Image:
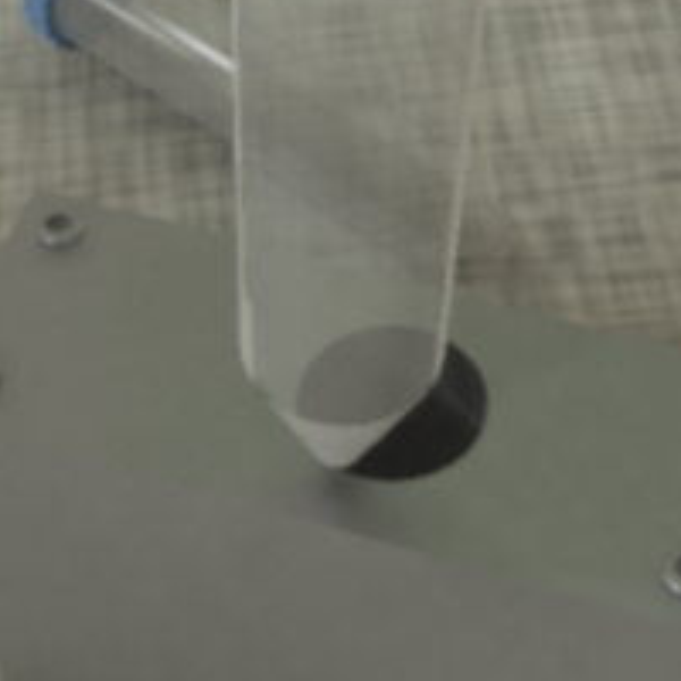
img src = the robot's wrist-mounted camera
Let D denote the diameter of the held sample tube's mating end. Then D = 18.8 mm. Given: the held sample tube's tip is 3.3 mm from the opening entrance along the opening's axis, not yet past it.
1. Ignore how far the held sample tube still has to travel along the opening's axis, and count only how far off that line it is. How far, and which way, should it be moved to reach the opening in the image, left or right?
6 mm right
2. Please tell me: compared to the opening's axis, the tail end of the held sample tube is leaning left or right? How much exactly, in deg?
right, 3°
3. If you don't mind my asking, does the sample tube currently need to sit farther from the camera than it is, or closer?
farther
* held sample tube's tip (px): [337, 447]
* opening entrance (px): [391, 401]
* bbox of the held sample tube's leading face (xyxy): [314, 428, 361, 466]
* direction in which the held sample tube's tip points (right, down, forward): [0.00, 0.60, 0.80]
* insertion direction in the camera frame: [0.04, 0.61, 0.79]
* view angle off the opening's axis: 36°
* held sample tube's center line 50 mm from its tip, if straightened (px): [325, 83]
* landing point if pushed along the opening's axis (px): [338, 466]
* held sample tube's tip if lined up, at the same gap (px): [391, 382]
